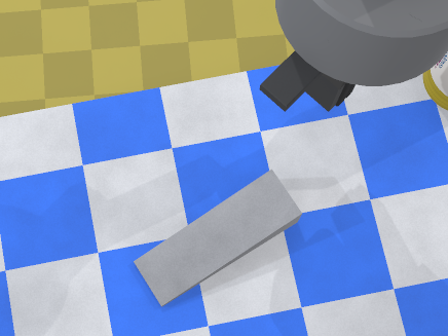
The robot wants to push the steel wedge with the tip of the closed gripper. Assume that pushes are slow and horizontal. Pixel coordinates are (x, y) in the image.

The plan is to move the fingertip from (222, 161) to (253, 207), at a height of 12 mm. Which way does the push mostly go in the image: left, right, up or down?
down

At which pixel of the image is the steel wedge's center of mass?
(233, 228)

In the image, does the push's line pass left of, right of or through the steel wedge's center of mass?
Right of it

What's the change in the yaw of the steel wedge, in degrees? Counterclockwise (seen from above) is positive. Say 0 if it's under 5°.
-19
